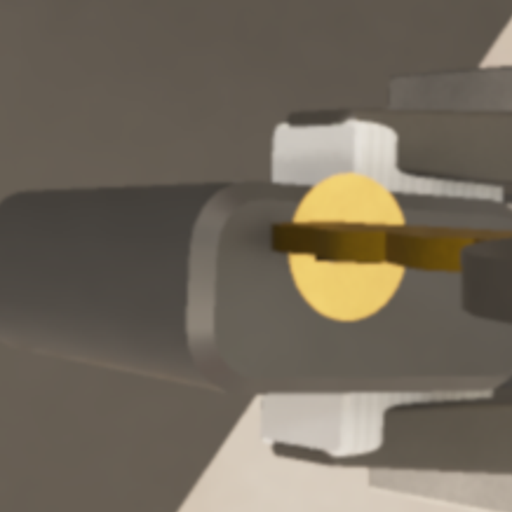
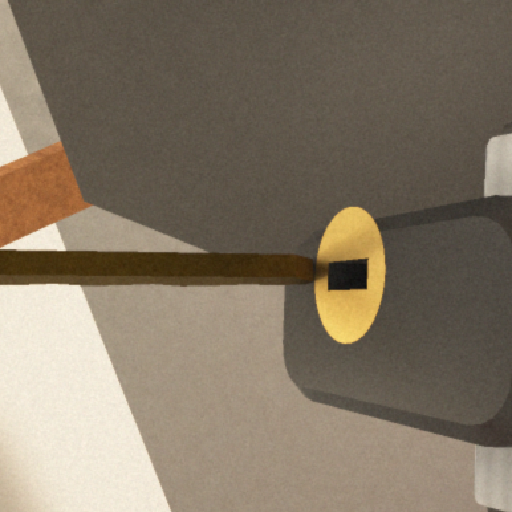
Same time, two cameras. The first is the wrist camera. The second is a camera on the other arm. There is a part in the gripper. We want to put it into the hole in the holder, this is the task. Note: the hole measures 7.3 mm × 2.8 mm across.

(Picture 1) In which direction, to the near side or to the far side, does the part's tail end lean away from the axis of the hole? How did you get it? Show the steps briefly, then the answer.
Tip at [281, 236]
20 mm back along its center line: [435, 248]
If it were straight, that would be at [445, 239]
The difference has a component of 9.6 px to the near side
At about 10.83 px/mm, that's 9.6 / 10.83 = 0.9 mm
Its tail end leans asin(0.9 / 20) = 3° that way, so its tip points to the far side
=> near side

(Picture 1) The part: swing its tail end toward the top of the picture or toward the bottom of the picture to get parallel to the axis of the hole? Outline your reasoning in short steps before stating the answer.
Tip at [281, 236]
20 mm back along its center line: [435, 248]
If it were straight, that would be at [445, 239]
The difference has a component of 9.0 px toward the bottom of the picture
At about 14.08 px/mm, that's 9.0 / 14.08 = 0.6 mm
Its tail end leans asin(0.6 / 20) = 2° that way, so its tip points toward the top of the picture
=> up

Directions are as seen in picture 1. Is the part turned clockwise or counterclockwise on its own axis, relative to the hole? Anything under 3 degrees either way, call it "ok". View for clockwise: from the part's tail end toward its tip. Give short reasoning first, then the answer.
Across its tip, its midline runs from [281, 222] to [282, 250]
Matched to the hole, that would run from [282, 222] to [280, 250]
So it's rolled about 7° counterclockwise
=> counterclockwise

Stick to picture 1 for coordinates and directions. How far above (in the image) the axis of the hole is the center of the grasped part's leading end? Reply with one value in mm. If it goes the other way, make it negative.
0.8

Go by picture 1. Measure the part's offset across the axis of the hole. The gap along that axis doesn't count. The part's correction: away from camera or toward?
Away from the camera.
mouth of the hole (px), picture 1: [349, 247]
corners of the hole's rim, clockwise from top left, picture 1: [315, 228], [383, 232], [381, 264], [314, 261]
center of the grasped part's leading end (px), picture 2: [309, 271]
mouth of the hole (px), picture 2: [347, 275]
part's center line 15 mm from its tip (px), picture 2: [168, 270]
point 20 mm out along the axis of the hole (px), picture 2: [141, 265]
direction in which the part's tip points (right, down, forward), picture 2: [0.97, 0.00, 0.22]
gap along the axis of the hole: 0.2 mm
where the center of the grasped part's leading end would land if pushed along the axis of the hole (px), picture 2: [311, 271]
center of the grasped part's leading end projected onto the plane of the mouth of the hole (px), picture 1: [279, 236]

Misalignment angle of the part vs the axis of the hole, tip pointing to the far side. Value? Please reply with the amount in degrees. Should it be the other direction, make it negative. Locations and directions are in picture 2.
-2
